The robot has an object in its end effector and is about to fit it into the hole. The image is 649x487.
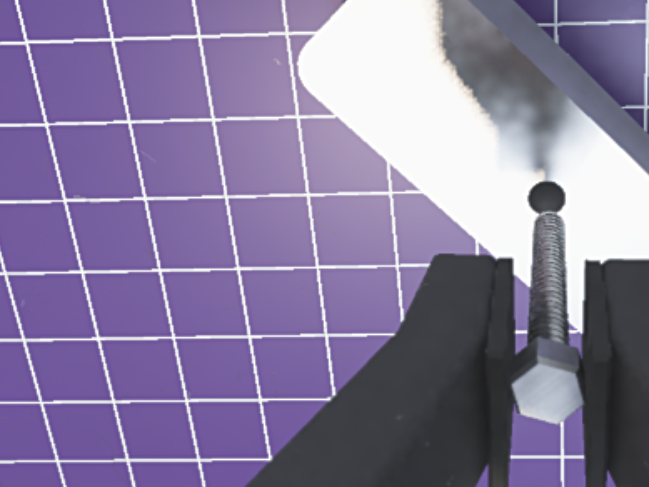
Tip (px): [549, 225]
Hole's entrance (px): [546, 198]
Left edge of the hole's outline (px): [527, 200]
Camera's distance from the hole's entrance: 15.6 cm
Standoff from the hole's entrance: 11.4 mm
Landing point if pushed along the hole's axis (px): [546, 196]
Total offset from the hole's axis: 0.4 mm
